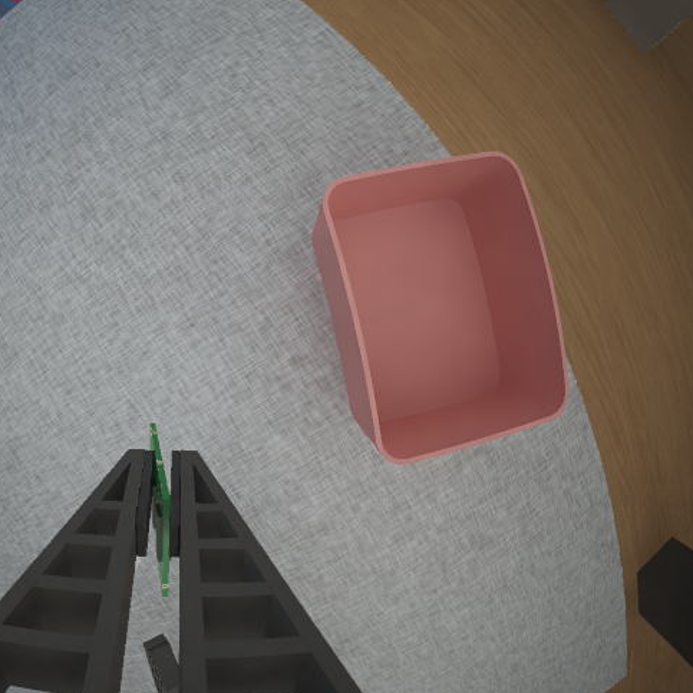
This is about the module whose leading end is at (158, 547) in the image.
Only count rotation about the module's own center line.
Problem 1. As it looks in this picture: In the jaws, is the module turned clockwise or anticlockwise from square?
Anticlockwise
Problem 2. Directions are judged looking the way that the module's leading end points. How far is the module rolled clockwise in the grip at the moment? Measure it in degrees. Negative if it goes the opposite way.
-7
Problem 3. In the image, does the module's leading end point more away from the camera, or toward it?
Away
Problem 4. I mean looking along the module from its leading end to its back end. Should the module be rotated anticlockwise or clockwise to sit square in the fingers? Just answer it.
Anticlockwise
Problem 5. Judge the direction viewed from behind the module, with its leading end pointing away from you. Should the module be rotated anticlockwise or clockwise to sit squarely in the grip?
Clockwise
